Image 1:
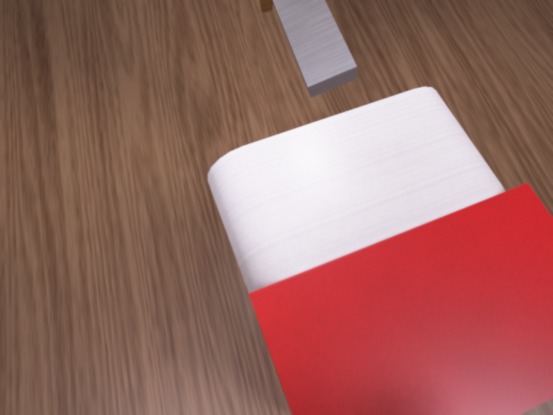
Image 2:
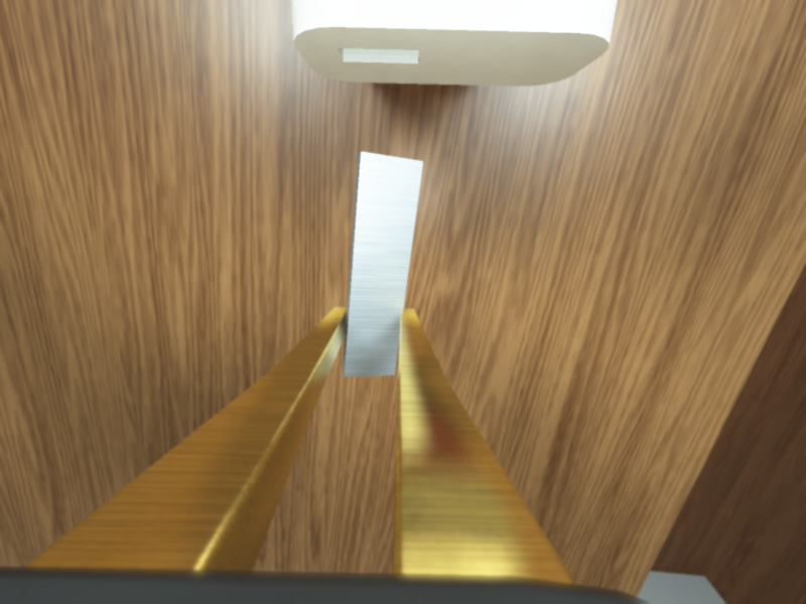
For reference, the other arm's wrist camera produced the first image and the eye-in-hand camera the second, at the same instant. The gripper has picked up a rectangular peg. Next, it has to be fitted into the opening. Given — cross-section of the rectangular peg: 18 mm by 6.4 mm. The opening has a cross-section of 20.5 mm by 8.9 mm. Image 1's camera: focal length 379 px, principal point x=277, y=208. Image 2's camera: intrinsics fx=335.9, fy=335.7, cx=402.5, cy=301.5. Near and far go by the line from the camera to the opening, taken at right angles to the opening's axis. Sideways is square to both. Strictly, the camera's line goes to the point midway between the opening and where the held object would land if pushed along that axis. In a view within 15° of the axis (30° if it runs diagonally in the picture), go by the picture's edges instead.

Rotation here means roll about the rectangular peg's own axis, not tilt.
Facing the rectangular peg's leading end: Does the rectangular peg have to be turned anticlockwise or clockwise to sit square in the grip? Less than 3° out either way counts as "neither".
Clockwise

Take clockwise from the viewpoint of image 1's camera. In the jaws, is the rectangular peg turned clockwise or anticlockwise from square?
Anticlockwise

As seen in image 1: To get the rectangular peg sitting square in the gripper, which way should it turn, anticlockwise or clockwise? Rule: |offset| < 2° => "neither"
Clockwise
